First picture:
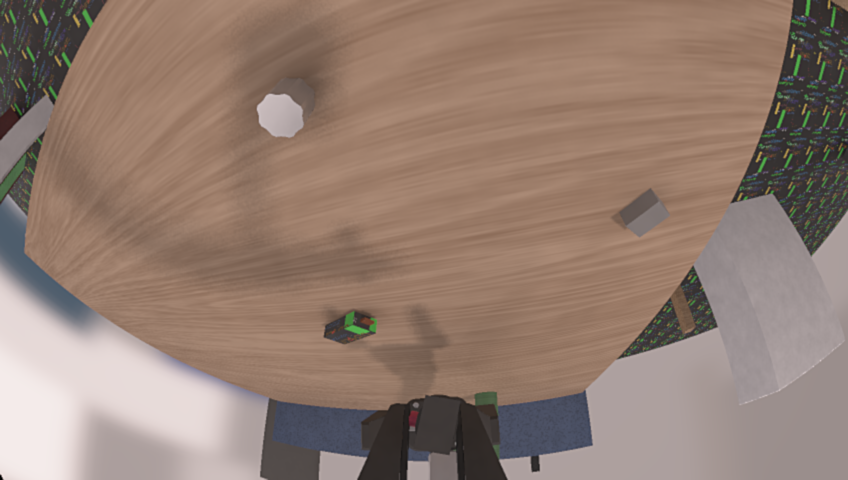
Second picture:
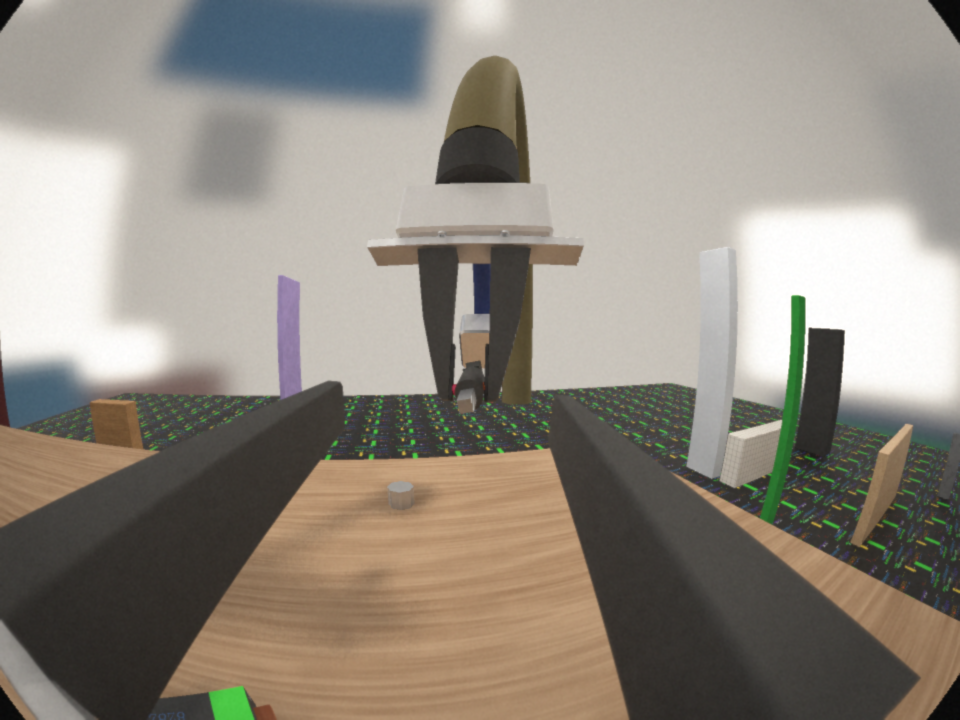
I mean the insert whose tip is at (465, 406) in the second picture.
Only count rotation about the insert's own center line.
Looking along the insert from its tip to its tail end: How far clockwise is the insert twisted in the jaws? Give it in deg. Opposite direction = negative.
-11
